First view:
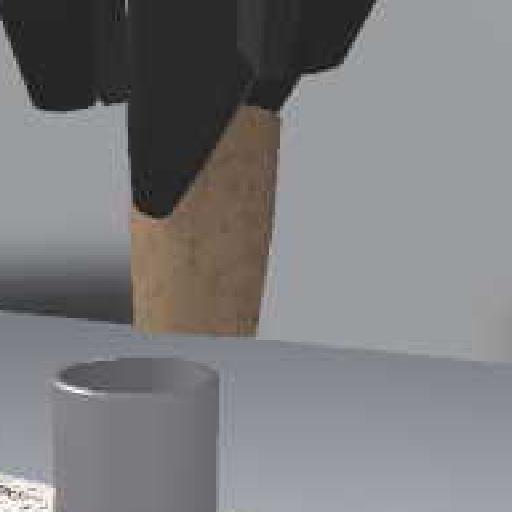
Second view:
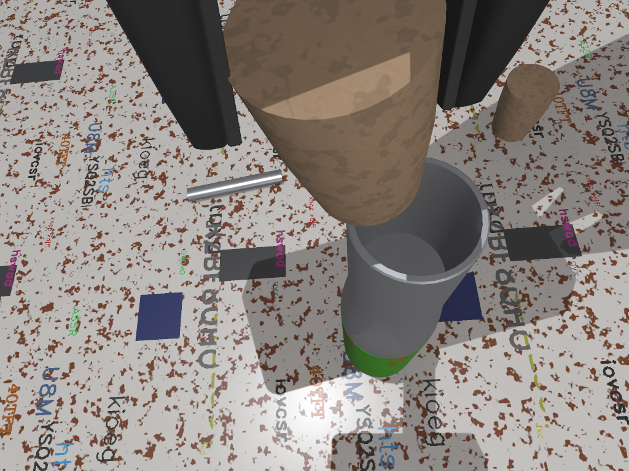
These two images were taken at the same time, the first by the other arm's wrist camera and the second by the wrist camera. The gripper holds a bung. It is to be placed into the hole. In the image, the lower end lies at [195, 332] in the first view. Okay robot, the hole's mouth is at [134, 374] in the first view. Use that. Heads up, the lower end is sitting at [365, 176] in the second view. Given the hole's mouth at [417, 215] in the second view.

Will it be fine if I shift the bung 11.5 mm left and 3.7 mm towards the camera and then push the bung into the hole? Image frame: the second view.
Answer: Not yet. That move goes the wrong way. Swing the bung's rear end 8° right and 4° away from the camera, pivoting on its lower end. Move the bung 11.5 mm right and 3.7 mm towards the camera. Then slide it straight in.

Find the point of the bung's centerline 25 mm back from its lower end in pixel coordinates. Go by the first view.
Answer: [202, 193]

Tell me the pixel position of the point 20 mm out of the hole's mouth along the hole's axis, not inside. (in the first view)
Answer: [133, 260]

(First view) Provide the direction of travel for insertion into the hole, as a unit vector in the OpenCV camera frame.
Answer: [0.01, 0.99, 0.17]

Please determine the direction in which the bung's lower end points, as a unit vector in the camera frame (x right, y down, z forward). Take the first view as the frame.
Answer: [-0.05, 1.00, 0.03]

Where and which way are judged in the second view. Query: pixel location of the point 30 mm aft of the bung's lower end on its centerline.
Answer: [340, 75]

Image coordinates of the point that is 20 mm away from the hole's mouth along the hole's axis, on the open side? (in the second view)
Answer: [433, 163]

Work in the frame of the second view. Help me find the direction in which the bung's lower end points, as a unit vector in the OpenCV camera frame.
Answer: [0.22, 0.35, 0.91]

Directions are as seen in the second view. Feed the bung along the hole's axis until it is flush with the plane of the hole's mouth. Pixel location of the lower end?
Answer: [365, 191]

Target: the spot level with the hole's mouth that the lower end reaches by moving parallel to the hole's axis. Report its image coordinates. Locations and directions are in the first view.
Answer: [195, 367]
